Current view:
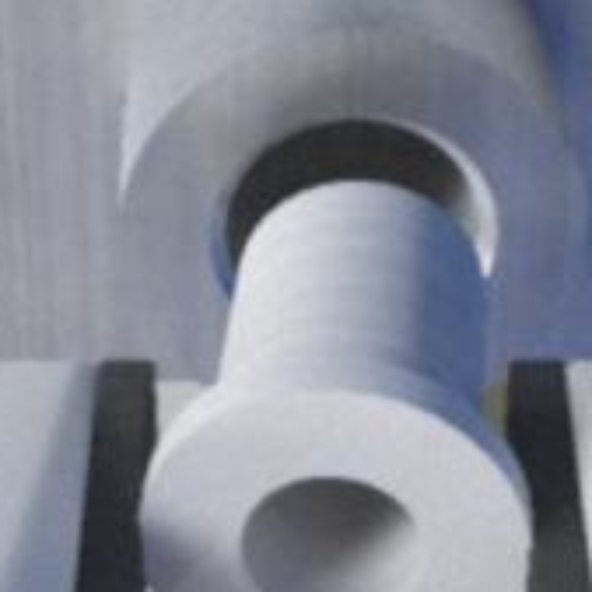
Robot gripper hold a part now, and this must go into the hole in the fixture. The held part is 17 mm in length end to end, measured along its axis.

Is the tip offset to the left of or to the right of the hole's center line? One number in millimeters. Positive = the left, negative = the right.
-0.2
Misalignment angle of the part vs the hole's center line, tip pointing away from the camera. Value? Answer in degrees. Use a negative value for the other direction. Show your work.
Tip at (362, 287)
10 mm back along its center line: (346, 431)
If it were straight, that would be at (379, 433)
The difference has a component of 3.7 px nearer to the camera
At about 20.44 px/mm, that's 3.7 / 20.44 = 0.2 mm
Its tail end leans asin(0.2 / 10) = 1° that way, so its tip points further from the camera
So: 1
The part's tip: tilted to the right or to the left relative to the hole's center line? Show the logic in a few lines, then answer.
Tip at (362, 287)
10 mm back along its center line: (346, 431)
If it were straight, that would be at (379, 433)
The difference has a component of 32.6 px to the left
At about 25.46 px/mm, that's 32.6 / 25.46 = 1.3 mm
Its tail end leans asin(1.3 / 10) = 7° that way, so its tip points to the right
So: Right
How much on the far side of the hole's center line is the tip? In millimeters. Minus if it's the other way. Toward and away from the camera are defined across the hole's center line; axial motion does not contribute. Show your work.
Tip at (362, 287), hole at (353, 238)
Gap along the axis ≈ 6.2 mm
Pushed straight in, it lands at (354, 210)
Its miss has a component of 27.0 px nearer to the camera
Scale that way ≈ 18.43 px/mm
Offset = 27.0 / 18.43 = 1.5 mm
So: -1.5
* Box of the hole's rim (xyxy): [225, 127, 481, 343]
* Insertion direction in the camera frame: [-0.05, -0.44, 0.90]
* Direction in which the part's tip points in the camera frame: [0.08, -0.44, 0.90]
